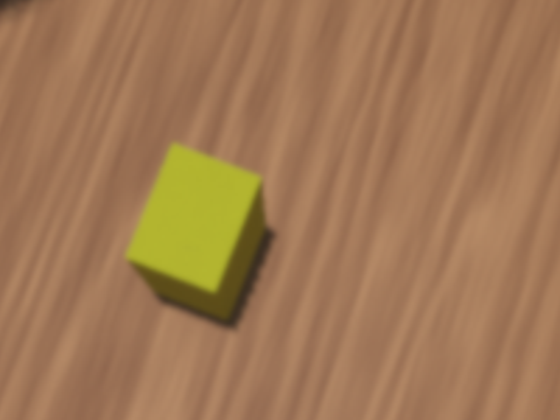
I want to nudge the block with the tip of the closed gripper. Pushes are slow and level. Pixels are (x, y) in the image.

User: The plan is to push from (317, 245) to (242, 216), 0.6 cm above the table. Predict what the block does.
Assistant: It slides, and turns counterclockwise by about 45° (seen from above).
